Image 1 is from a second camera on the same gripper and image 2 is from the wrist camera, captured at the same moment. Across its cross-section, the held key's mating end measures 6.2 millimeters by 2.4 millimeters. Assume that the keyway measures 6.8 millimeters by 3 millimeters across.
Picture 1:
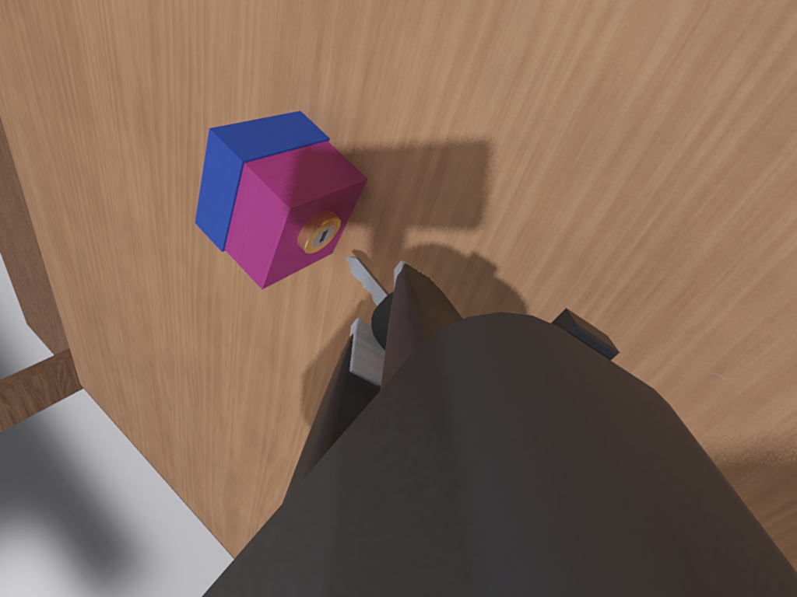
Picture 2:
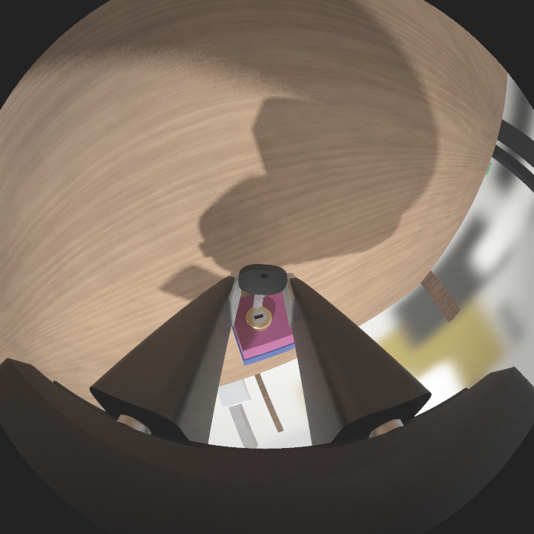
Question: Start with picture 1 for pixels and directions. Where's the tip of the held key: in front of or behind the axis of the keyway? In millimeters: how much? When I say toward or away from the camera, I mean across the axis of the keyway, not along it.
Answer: 1.0 mm in front
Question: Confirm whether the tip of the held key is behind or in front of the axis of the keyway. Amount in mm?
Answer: 1.0 mm in front
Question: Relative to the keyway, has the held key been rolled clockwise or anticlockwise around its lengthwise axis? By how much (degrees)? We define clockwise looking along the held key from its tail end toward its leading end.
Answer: Can't tell exactly from this view: probably between 48° clockwise and 17° clockwise. I'd look again from closer, or from another side.
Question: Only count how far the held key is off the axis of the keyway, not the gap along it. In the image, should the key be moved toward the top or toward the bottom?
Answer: Bottom
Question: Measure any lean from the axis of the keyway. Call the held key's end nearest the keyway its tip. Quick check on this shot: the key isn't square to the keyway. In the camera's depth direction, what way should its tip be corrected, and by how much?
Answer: Toward the camera, 4°
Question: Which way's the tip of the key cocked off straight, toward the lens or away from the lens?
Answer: Away
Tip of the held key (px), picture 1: (348, 258)
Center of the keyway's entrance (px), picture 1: (323, 236)
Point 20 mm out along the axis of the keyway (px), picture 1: (357, 269)
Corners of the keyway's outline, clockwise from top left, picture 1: (323, 231), (328, 229), (323, 240), (318, 243)
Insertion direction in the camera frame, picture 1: [-0.70, -0.69, 0.19]
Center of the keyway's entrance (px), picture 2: (258, 316)
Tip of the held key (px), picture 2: (257, 307)
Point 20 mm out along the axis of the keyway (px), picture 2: (259, 302)
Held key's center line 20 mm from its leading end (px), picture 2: (260, 294)
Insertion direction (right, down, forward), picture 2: [-0.06, 0.67, 0.74]
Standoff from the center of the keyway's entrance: 14.4 mm
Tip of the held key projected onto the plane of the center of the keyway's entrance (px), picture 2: (257, 317)
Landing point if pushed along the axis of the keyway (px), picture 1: (324, 233)
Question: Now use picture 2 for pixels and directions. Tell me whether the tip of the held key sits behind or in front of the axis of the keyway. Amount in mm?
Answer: 0.5 mm in front
